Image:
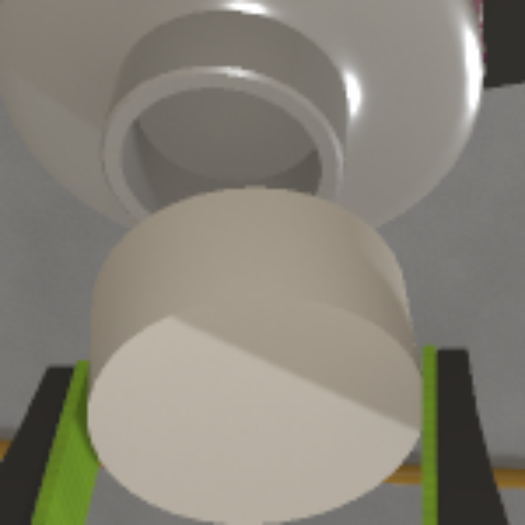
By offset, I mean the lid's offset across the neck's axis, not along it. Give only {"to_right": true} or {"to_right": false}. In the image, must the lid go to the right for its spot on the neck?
{"to_right": false}
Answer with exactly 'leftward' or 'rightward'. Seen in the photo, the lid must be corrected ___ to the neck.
leftward
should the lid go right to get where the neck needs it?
no
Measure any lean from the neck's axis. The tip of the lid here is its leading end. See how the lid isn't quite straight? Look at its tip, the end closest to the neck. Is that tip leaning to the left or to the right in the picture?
Left
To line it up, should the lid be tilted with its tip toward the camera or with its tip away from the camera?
Tilt it 5° with its tip toward the camera.
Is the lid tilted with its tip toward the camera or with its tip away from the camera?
It's tilted 5° with its tip away from the camera.
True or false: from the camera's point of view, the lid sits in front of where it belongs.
False
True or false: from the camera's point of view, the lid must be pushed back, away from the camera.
False
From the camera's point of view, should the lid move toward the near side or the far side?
Toward the near side.
